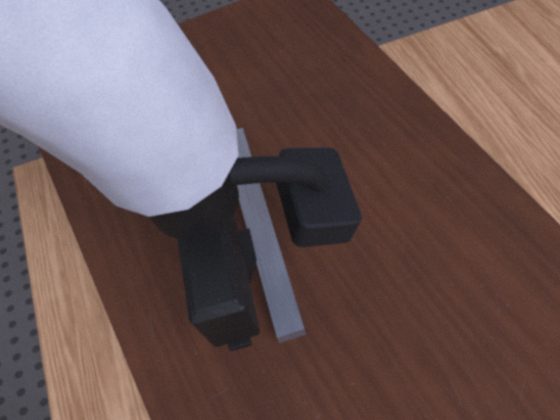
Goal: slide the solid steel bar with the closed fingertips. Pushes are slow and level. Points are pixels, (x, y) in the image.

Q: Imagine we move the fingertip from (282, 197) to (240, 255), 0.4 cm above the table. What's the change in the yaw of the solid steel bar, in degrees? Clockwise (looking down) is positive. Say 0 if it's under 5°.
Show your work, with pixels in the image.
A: In the image, it goes mostly down.
The center of mass is at (259, 223).
The push's line passes through the center of mass.
Pushing down, through the center of mass, slides it with almost no turn.
Answer: 0
